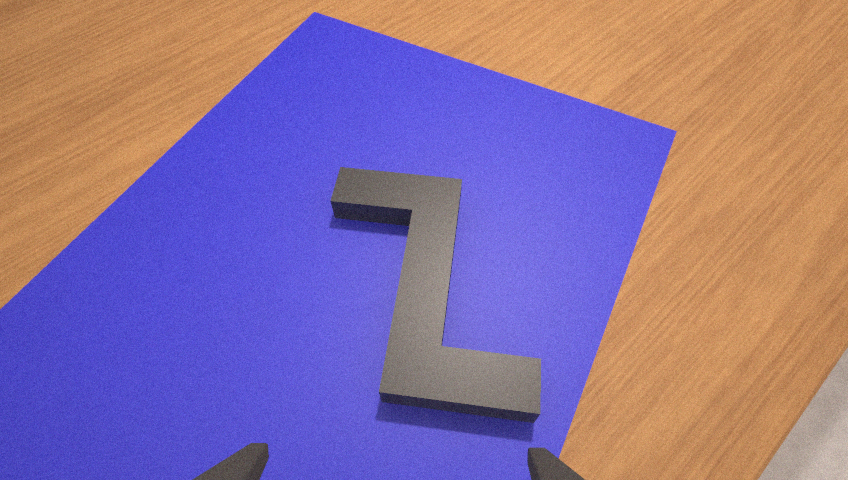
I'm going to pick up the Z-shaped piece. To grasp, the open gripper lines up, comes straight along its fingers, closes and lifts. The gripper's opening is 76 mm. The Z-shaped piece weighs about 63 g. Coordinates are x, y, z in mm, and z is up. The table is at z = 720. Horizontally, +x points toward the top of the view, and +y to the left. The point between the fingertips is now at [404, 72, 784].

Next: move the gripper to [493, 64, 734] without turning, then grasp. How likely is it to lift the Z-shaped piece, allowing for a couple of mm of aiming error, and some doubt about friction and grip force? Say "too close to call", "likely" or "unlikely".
too close to call

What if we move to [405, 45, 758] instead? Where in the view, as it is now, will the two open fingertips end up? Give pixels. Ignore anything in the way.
[368, 464] and [594, 467]

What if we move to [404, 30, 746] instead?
[414, 470] and [628, 474]
